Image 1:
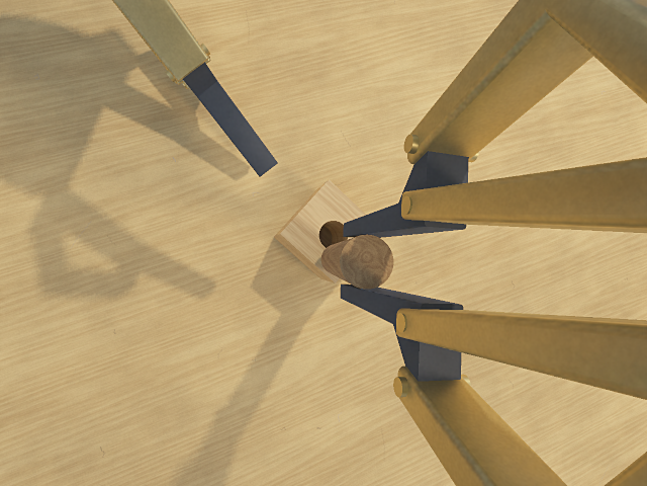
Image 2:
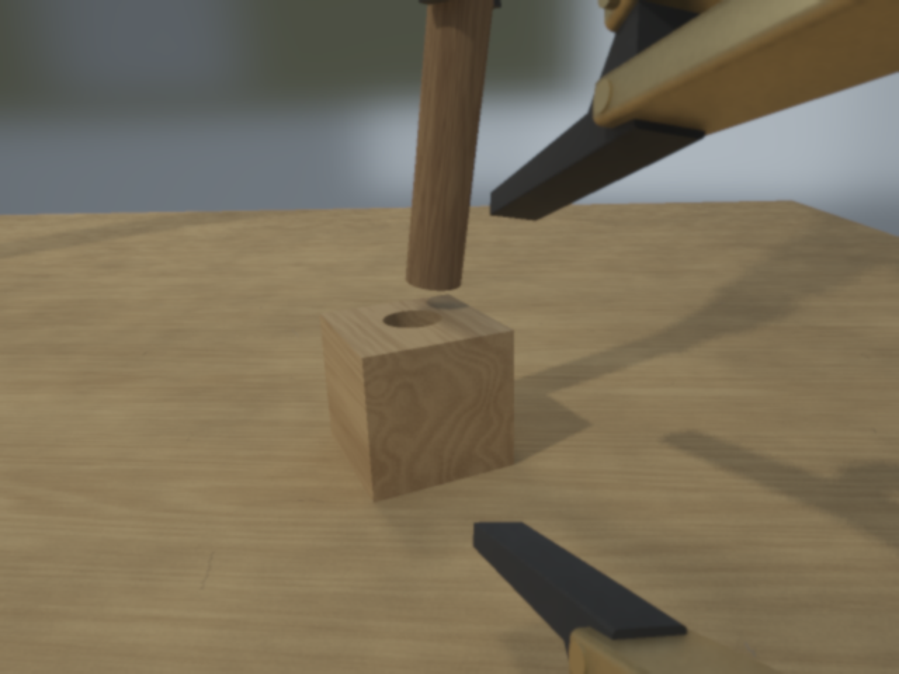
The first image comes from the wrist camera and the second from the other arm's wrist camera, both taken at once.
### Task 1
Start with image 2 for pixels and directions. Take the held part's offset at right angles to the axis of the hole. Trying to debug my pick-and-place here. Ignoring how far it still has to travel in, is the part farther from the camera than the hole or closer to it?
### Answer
Farther
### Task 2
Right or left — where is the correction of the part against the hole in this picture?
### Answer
Left
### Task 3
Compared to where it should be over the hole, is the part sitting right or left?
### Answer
right
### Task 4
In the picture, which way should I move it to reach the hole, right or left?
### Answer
left
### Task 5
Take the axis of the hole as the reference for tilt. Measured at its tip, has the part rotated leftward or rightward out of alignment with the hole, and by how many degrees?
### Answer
Leftward, 7.5°
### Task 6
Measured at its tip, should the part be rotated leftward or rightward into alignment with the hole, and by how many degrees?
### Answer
Rightward, 7.5°
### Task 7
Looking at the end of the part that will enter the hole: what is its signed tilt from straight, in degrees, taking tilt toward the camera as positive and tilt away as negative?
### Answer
-4.2°
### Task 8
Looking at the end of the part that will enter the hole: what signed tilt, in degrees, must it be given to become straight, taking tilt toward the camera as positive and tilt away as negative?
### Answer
4.2°
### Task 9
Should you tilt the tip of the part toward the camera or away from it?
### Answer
toward
